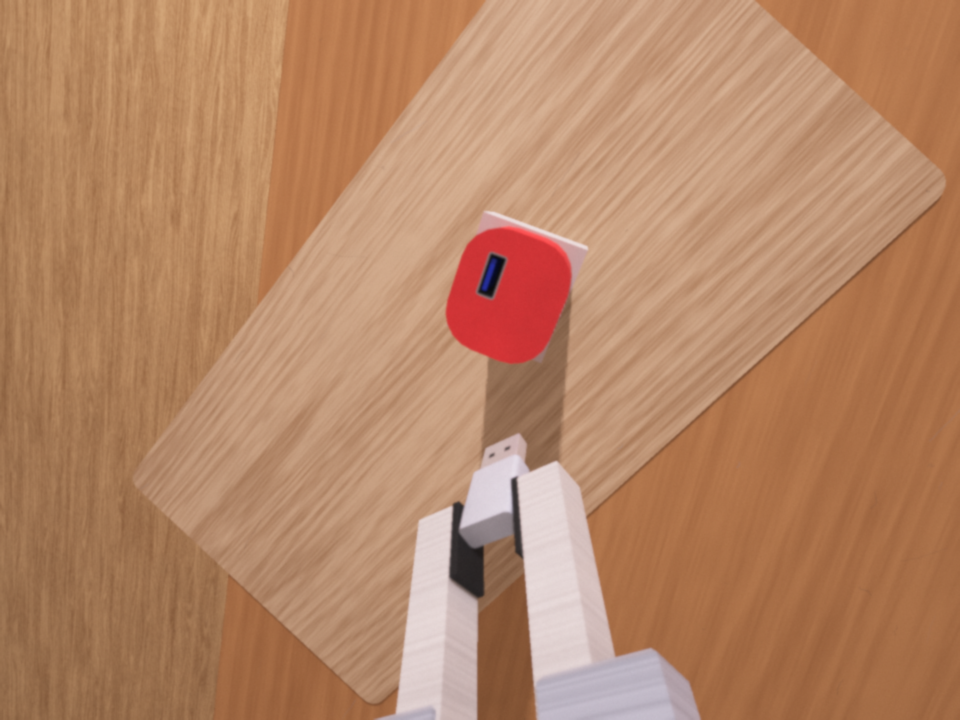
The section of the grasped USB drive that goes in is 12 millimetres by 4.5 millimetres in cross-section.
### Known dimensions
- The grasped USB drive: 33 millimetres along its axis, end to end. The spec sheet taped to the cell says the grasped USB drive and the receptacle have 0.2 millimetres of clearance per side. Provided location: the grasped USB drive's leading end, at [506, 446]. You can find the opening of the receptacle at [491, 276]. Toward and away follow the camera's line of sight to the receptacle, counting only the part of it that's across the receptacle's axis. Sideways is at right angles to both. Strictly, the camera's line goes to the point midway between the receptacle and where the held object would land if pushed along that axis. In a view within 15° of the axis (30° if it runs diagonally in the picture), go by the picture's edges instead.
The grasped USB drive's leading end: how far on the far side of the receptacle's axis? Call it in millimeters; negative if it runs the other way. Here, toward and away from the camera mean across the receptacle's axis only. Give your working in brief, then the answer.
Tip at [506, 446], receptacle at [491, 276]
Gap along the axis ≈ 11.6 mm
Pushed straight in, it lands at [511, 429]
Its miss has a component of 123.1 px away from the camera
Scale that way ≈ 3.09 px/mm
Offset = 123.1 / 3.09 = 39.8 mm
Answer: 39.8
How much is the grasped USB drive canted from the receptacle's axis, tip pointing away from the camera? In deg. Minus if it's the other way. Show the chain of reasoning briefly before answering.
Tip at [506, 446]
30 mm back along its center line: [492, 519]
If it were straight, that would be at [486, 504]
The difference has a component of 11.0 px away from the camera
At about 3.53 px/mm, that's 11.0 / 3.53 = 3.1 mm
Its back end leans asin(3.1 / 30) = 6° that way, so its tip points towards the camera
Answer: -6
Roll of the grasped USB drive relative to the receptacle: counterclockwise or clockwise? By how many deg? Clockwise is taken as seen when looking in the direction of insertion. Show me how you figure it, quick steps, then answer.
Across its tip, its midline runs from [489, 453] to [523, 438]
Matched to the receptacle, that would run from [499, 461] to [512, 430]
So it's rolled about 39° clockwise
Answer: 39 deg clockwise
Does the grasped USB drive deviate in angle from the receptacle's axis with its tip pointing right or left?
left
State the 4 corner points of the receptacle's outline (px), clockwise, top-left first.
[490, 252], [506, 258], [492, 298], [477, 292]
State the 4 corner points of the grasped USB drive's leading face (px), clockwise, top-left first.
[485, 448], [519, 432], [527, 444], [493, 459]
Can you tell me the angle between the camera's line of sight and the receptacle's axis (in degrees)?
13
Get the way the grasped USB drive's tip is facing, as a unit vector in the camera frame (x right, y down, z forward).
[0.16, -0.42, 0.89]
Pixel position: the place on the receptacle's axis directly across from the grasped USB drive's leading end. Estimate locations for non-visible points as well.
[483, 281]
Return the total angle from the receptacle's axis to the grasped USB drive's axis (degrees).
8
